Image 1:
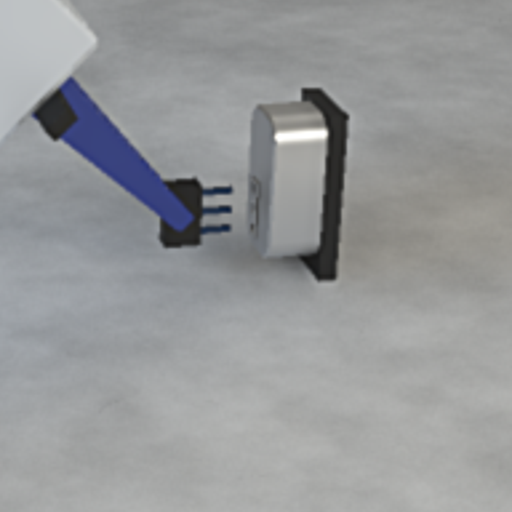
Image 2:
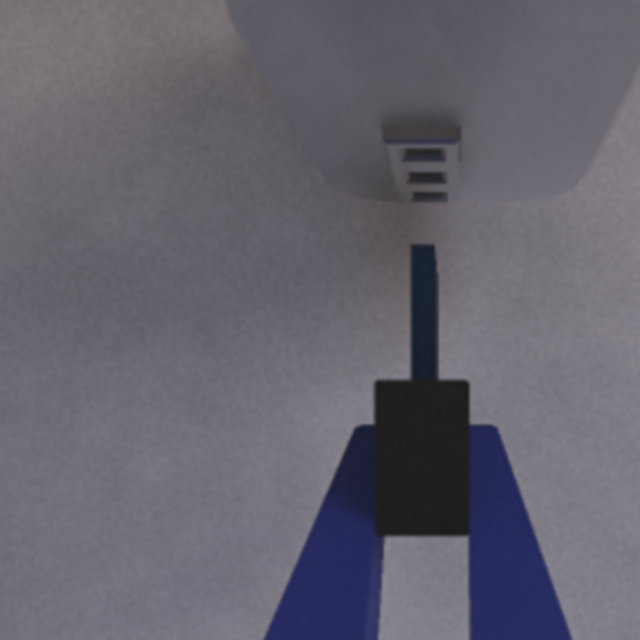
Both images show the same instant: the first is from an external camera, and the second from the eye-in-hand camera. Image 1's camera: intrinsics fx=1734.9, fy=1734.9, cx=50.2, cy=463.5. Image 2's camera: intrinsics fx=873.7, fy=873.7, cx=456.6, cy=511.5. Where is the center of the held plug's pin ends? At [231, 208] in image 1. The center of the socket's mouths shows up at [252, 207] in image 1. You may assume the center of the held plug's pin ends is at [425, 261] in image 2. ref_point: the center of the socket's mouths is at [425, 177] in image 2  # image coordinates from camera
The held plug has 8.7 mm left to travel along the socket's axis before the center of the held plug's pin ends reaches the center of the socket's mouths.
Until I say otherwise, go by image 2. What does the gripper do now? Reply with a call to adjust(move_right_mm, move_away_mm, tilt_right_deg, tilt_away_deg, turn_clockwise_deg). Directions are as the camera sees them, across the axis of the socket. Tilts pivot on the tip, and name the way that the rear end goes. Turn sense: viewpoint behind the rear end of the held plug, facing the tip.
adjust(0.0, 0.2, 0, 0, 0)
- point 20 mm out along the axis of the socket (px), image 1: [203, 211]
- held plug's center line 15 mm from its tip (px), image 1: [194, 212]
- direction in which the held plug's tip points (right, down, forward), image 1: [0.98, -0.11, 0.16]
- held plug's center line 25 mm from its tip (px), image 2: [426, 495]
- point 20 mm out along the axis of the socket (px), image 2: [426, 369]
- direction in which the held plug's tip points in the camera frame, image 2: [0.00, -0.99, -0.10]
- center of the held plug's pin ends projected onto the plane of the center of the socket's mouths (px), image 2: [425, 177]
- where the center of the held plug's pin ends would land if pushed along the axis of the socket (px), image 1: [252, 207]
